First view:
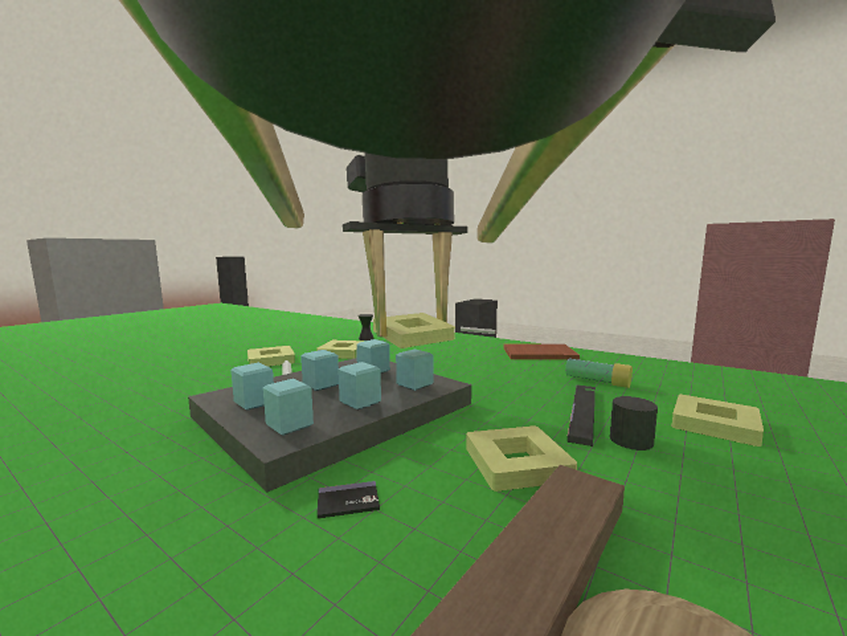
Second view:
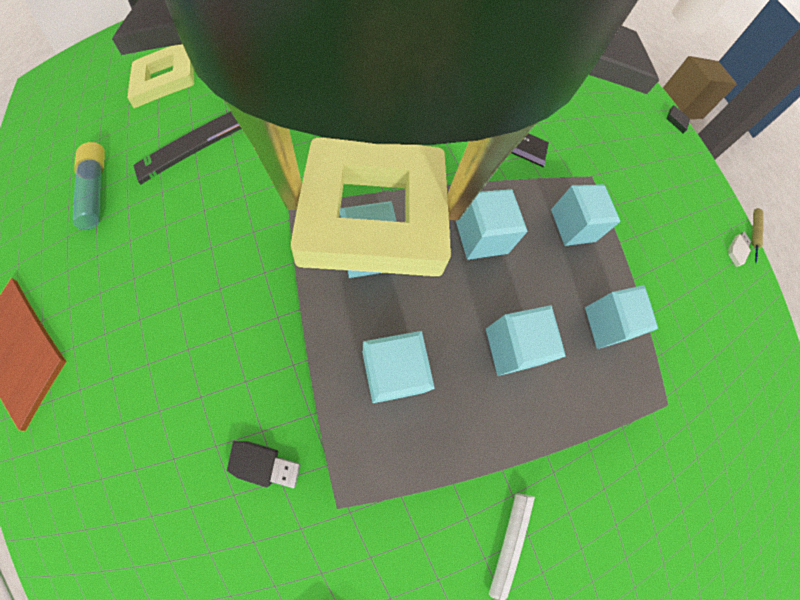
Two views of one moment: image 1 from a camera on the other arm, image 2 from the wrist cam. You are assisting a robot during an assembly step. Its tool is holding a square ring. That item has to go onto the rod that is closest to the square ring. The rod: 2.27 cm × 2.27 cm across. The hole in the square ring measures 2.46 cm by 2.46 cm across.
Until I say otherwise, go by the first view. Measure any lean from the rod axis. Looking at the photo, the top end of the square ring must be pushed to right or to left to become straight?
left
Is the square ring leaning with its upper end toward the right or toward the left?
Its upper end is leaning toward the right.
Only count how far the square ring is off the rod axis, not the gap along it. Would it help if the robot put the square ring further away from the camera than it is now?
No
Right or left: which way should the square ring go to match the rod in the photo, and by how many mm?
Right, 1.2 mm
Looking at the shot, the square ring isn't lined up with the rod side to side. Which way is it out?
Left
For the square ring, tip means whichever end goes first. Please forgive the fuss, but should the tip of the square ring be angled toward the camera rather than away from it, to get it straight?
Yes
